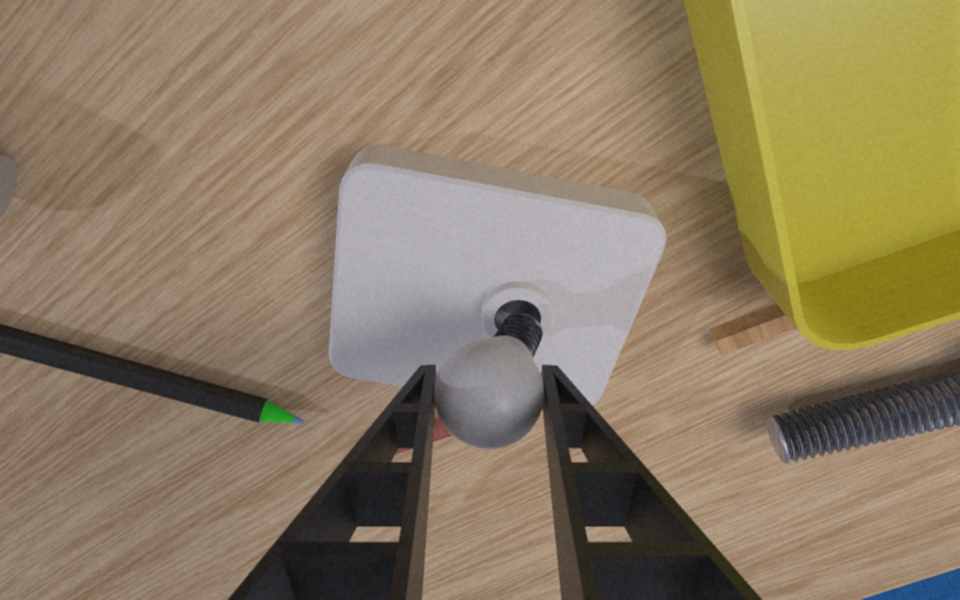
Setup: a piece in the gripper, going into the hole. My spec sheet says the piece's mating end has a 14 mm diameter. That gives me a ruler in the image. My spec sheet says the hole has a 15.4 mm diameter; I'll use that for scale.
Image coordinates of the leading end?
(523, 329)
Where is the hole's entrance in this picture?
(517, 319)
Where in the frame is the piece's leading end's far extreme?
(524, 346)
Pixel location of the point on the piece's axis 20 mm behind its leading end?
(502, 366)
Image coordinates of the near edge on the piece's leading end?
(521, 311)
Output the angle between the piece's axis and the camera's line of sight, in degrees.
38.8
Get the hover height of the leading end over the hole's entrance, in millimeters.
3.3
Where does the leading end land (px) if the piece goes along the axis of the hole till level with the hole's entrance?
(522, 323)
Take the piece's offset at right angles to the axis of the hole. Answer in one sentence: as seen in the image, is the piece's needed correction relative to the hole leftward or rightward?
Its needed correction is leftward.
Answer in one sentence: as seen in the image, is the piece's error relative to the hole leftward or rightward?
Its error is rightward.
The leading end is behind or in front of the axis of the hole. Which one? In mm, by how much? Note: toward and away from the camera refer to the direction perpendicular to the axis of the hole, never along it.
1.8 mm behind
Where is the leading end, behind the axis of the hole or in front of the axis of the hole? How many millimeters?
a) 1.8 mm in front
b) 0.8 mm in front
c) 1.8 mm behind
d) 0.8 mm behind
c
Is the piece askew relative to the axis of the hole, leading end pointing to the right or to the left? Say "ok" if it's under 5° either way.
right
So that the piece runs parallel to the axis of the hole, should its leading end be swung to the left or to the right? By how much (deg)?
20.7° left
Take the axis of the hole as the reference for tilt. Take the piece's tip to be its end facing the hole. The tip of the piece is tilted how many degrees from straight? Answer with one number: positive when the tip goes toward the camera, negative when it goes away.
-2.8°
